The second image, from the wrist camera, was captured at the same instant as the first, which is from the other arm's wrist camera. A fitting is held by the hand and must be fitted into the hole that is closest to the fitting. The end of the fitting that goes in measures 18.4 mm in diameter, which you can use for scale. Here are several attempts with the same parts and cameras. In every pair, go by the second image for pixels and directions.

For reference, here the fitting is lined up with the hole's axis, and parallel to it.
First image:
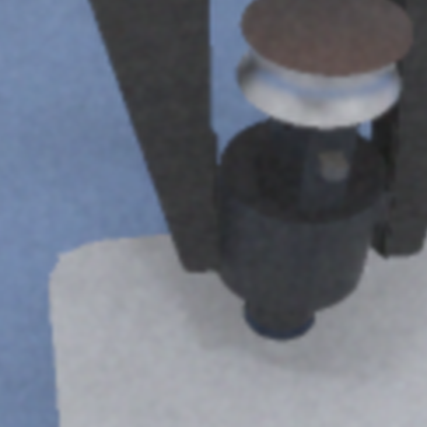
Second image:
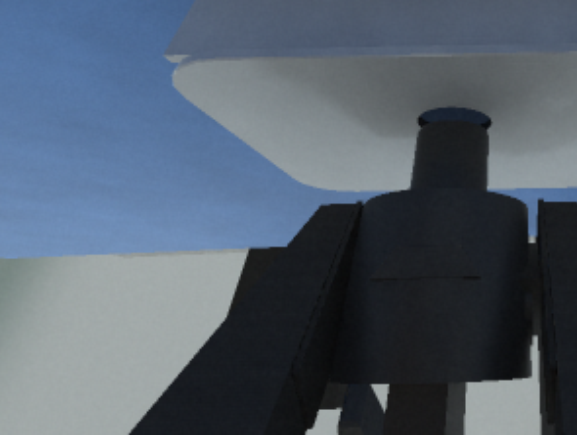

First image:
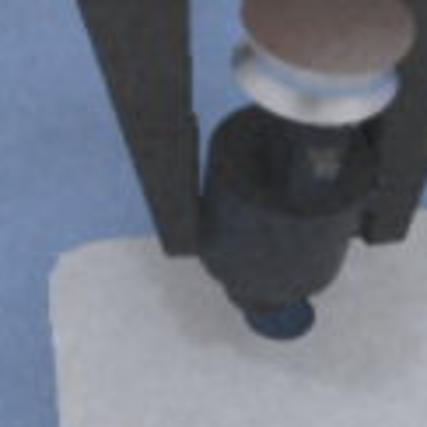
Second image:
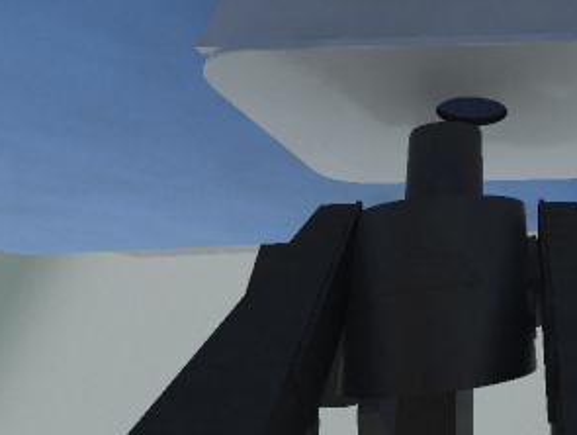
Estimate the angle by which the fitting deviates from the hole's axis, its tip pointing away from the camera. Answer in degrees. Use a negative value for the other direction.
-4
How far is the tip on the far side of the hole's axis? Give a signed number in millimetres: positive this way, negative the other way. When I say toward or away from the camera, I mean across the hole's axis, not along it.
-2.4
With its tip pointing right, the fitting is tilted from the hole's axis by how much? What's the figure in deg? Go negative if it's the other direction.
-4

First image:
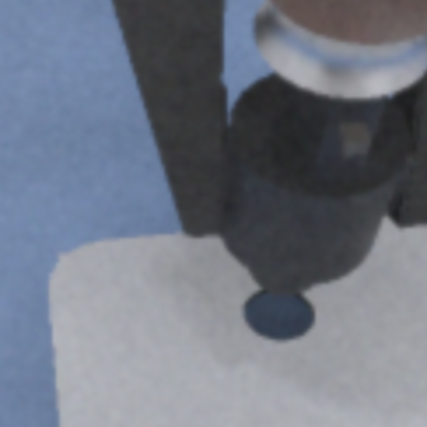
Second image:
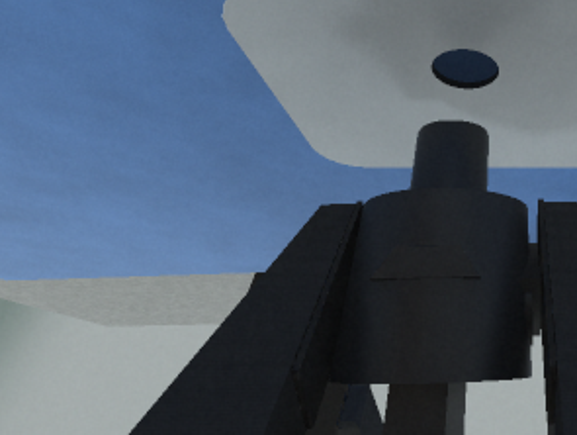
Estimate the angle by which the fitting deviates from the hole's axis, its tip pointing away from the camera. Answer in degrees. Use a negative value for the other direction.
-7
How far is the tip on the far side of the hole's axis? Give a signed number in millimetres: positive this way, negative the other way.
1.5
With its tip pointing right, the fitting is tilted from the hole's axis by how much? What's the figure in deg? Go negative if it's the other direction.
-2

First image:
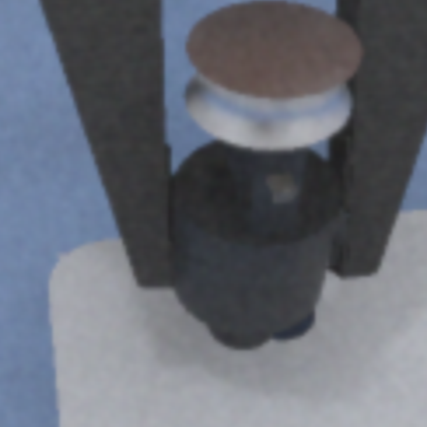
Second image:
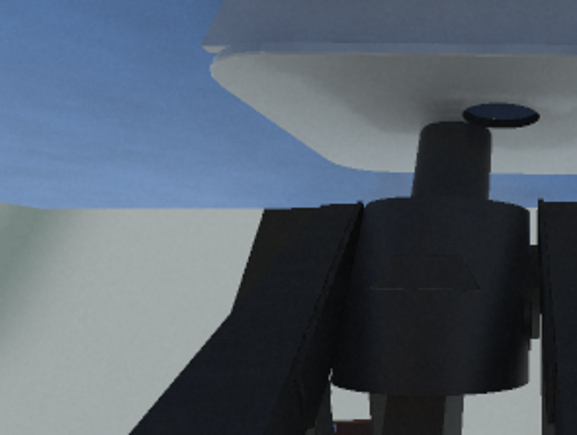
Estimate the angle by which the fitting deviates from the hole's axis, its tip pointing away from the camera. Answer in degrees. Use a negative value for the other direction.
0
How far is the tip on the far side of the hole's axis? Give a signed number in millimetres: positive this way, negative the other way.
6.1
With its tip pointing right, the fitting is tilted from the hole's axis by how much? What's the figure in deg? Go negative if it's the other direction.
0
